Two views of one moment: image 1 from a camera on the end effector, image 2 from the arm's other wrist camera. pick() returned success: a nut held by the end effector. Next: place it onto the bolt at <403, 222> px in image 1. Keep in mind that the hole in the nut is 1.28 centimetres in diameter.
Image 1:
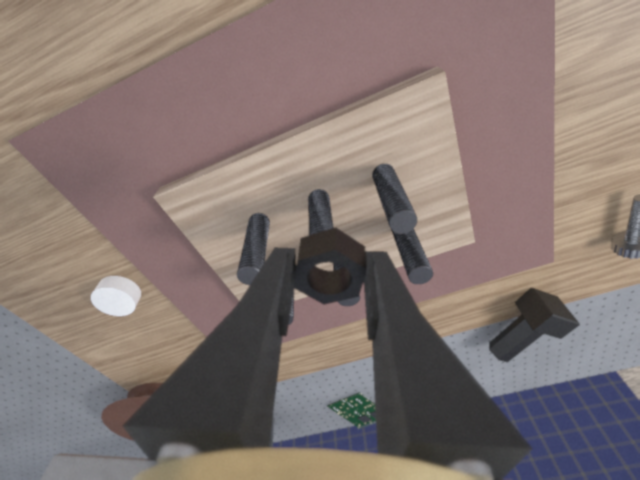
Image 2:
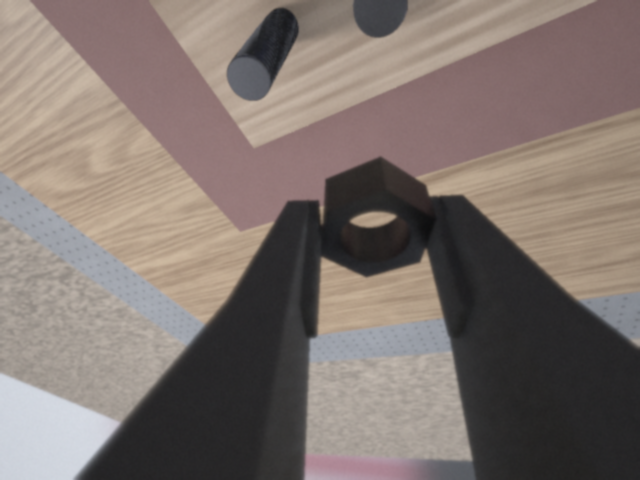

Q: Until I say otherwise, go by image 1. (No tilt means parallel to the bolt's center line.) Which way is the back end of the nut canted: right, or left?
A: It's canted left.
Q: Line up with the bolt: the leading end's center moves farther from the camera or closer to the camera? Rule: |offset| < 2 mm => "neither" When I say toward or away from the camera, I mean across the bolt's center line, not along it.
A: Farther
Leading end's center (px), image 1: (330, 255)
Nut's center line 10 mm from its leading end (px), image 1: (329, 278)
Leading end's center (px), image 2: (371, 203)
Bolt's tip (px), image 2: (248, 79)
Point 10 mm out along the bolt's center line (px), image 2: (236, 97)
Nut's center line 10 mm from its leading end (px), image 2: (374, 238)
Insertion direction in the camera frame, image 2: [0.13, -0.73, 0.68]
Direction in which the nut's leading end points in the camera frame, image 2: [0.04, -0.70, 0.71]
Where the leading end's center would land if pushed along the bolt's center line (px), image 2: (374, 121)
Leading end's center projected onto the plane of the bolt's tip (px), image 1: (324, 198)
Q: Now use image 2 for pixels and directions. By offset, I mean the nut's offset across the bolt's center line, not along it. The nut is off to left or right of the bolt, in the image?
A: Right
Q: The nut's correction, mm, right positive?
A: -34.5 mm
